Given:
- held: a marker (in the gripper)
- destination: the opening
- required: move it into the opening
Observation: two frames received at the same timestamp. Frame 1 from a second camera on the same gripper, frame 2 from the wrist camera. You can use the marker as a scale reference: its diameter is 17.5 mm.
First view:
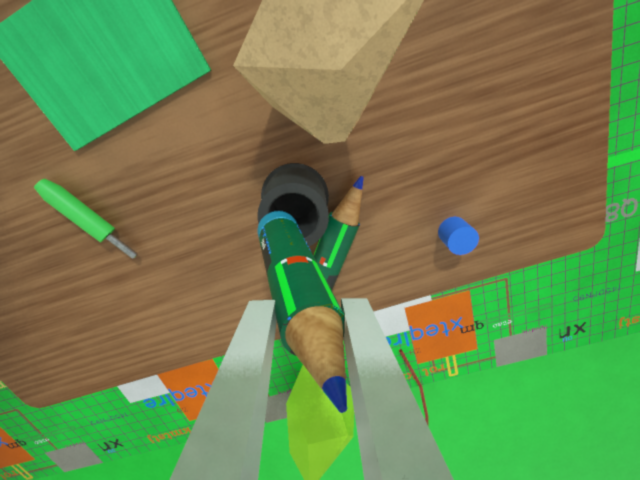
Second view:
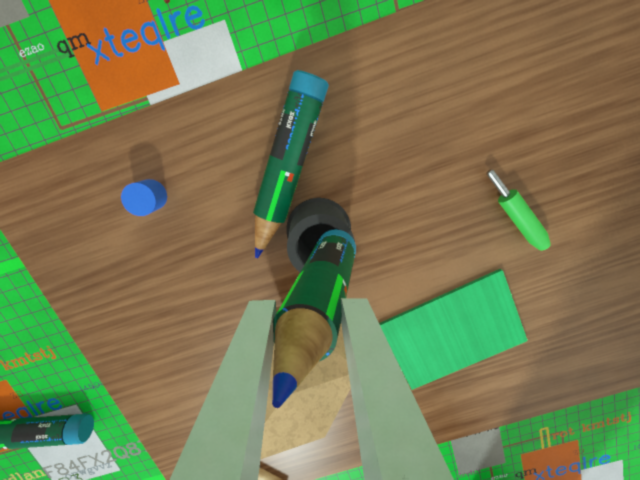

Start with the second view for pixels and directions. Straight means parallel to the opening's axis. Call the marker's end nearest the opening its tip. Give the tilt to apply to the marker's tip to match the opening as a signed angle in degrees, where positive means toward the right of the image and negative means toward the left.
-12°
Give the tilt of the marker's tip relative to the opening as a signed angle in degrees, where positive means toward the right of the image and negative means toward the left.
+12°
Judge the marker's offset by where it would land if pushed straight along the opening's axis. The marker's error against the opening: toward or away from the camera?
Toward
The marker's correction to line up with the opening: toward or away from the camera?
Away
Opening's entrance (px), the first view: [293, 217]
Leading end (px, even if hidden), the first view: [277, 229]
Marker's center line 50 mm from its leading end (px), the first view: [298, 288]
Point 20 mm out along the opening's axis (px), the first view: [291, 235]
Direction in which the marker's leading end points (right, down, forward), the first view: [-0.24, -0.41, 0.88]
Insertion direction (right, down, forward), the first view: [-0.03, -0.43, 0.90]
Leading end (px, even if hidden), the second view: [336, 247]
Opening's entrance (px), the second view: [321, 247]
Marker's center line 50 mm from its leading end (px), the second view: [317, 297]
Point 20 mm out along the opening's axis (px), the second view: [323, 262]
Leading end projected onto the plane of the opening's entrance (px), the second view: [335, 242]
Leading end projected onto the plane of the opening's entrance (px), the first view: [278, 222]
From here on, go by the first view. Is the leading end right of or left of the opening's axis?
Left
